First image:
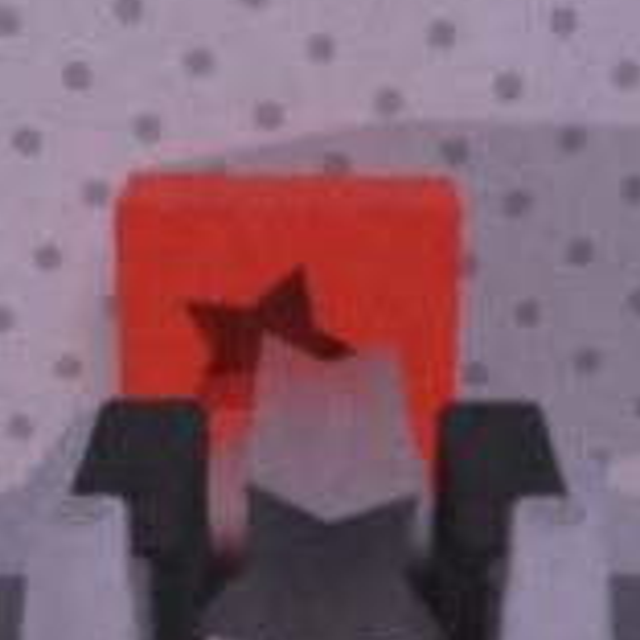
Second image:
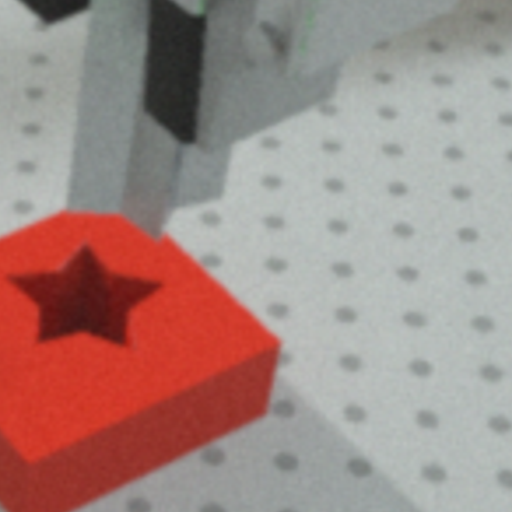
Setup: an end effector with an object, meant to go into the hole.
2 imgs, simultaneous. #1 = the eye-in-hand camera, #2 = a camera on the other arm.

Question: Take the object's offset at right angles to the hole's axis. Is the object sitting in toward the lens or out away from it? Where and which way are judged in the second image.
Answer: in
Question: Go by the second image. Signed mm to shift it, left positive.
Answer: 6.3 mm
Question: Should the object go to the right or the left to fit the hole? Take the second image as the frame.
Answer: It should go to the left.
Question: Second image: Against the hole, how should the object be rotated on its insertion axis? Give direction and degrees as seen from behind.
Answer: Anticlockwise 22°
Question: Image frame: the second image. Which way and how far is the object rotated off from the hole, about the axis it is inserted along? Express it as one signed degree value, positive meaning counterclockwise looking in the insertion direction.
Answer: -22°
